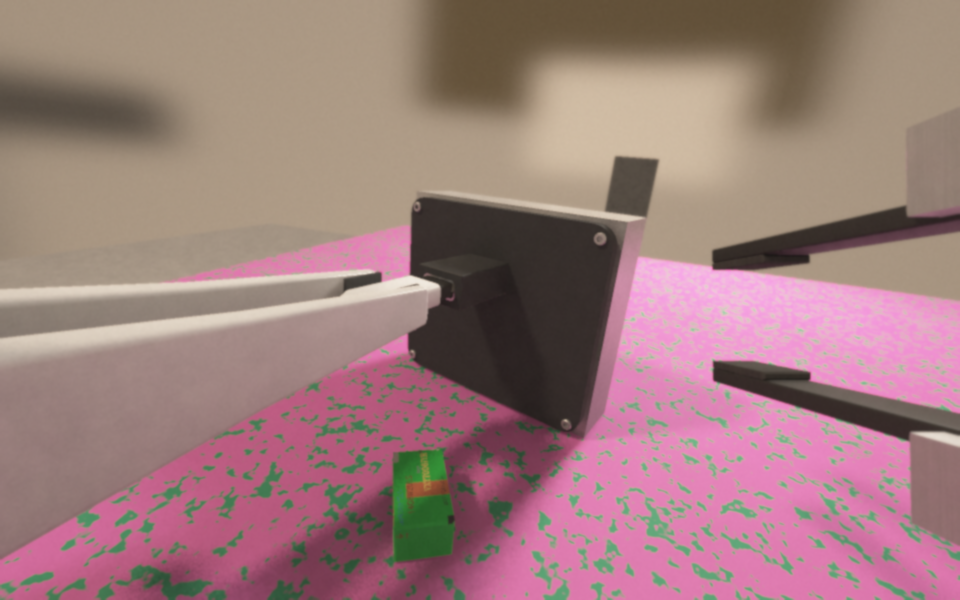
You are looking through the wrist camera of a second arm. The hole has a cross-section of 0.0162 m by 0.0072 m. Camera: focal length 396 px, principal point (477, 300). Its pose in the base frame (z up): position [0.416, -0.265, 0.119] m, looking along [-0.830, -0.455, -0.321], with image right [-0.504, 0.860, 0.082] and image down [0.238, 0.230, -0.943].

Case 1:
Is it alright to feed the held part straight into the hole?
Yes. It's lined up and straight, so guide it straight in.
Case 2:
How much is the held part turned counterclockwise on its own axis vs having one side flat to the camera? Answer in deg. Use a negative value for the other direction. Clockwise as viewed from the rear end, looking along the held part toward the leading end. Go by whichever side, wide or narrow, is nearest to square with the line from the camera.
-25
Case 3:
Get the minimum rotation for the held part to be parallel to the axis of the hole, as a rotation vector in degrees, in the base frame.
[0, 0, 0]
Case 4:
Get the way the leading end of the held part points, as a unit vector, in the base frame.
[-0.99, 0.10, 0.00]
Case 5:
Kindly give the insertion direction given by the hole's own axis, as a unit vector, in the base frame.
[-0.99, 0.10, 0.00]
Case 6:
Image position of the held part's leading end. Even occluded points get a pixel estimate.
(438, 286)
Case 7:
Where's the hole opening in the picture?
(438, 286)
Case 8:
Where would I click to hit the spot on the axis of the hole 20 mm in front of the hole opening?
(404, 296)
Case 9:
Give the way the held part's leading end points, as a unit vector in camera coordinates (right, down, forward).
[0.59, -0.21, 0.78]
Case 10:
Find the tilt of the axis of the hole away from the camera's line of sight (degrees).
44
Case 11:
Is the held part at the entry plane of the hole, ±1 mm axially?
Yes
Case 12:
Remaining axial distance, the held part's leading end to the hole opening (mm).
0.2 mm
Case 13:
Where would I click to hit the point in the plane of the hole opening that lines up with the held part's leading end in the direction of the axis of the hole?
(438, 286)
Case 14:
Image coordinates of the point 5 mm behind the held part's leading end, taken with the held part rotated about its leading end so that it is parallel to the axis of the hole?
(430, 288)
